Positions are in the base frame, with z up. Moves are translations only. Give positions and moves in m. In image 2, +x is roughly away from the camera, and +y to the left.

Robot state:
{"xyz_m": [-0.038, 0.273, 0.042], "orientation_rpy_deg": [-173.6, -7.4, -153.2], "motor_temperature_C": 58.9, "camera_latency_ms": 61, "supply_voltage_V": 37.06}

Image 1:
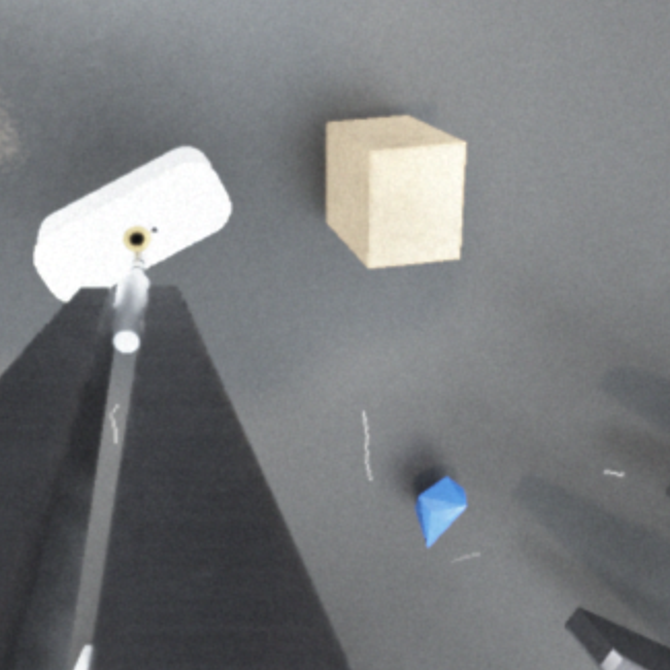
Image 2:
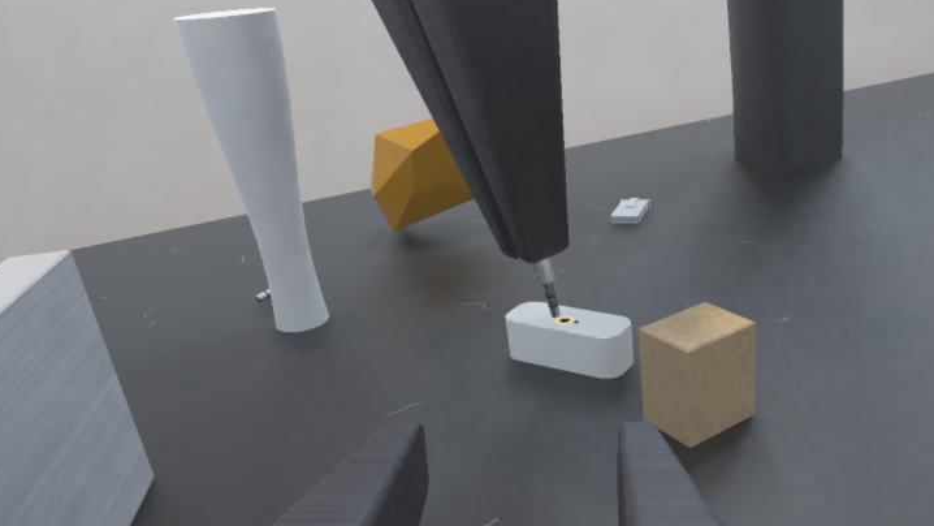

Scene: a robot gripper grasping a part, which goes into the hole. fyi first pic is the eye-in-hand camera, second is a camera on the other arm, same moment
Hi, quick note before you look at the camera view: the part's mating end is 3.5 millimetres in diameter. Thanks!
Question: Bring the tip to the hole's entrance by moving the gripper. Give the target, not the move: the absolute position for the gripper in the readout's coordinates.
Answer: [-0.036, 0.270, 0.039]

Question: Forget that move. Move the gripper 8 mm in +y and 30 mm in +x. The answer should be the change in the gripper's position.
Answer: [0.030, 0.008, 0.000]
